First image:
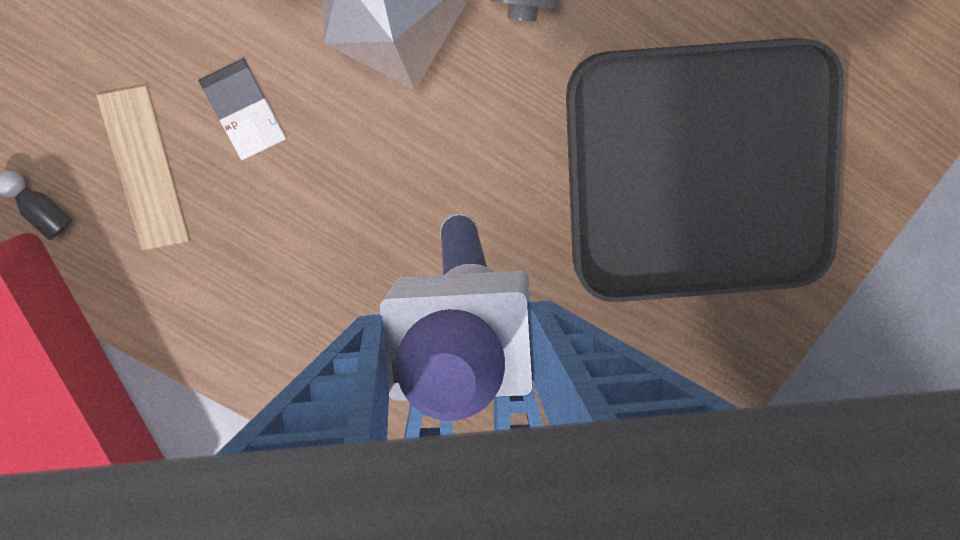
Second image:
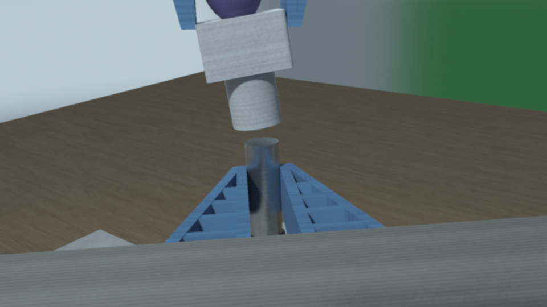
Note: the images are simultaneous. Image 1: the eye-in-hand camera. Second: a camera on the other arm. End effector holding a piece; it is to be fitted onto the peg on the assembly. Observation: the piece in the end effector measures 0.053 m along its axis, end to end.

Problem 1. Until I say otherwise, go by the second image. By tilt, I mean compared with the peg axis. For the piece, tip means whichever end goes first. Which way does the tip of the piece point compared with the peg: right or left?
Right

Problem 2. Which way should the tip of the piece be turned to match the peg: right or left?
Left

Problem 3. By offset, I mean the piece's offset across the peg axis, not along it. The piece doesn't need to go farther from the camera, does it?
No, it doesn't.

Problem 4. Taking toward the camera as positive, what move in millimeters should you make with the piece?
7.4 mm

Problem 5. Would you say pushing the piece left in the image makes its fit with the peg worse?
Yes
